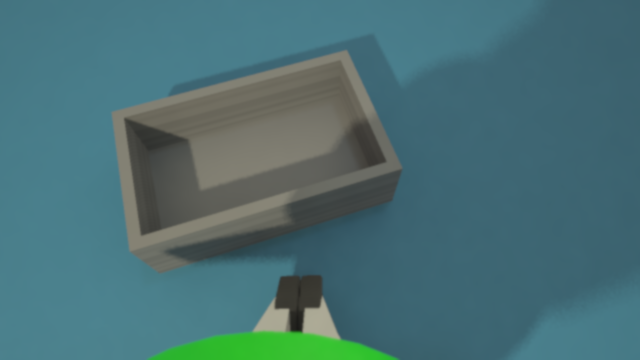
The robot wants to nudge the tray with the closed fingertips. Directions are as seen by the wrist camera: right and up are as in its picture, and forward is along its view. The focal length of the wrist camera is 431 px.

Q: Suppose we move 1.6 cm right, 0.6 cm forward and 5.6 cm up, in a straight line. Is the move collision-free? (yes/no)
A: no

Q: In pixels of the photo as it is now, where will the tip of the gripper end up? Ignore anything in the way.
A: [347, 133]

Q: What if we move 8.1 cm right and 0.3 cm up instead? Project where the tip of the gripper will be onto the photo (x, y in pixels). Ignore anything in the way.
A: [539, 290]

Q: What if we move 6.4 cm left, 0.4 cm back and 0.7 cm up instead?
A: [107, 279]

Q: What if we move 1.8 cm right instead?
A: [355, 297]

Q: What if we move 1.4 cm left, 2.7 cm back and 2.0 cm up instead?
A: [247, 253]
